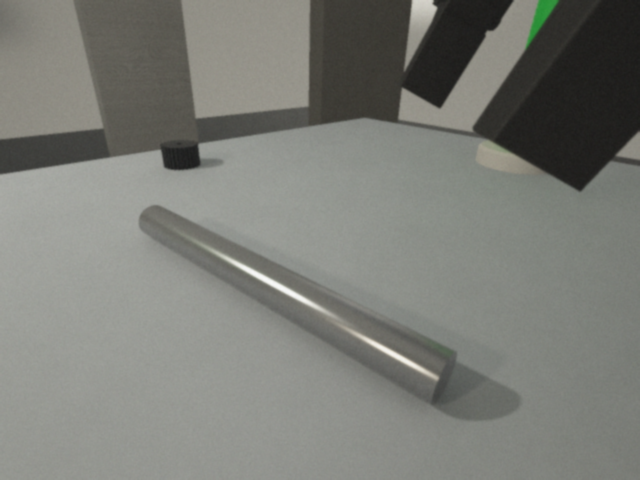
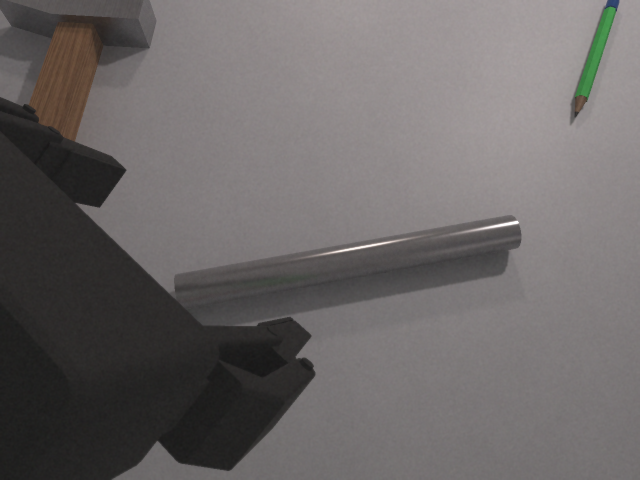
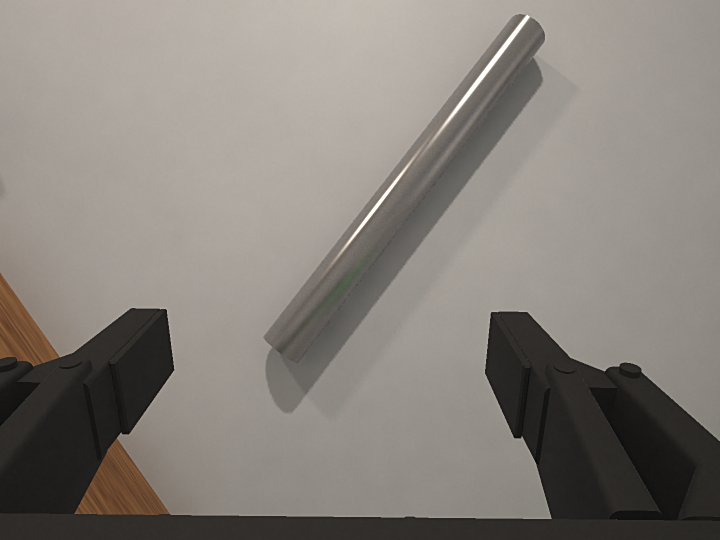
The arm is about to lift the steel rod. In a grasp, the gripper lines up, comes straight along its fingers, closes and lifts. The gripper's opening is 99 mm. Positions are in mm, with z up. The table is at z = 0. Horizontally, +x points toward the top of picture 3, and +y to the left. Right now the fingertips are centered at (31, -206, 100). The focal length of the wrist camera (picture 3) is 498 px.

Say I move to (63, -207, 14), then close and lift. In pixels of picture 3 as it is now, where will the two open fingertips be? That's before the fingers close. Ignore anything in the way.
(242, 268) and (443, 270)

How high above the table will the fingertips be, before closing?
14 mm

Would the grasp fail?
Yes

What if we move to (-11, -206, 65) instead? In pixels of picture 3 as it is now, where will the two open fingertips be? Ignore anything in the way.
(201, 451) and (467, 454)

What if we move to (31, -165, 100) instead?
(40, 339) and (356, 342)
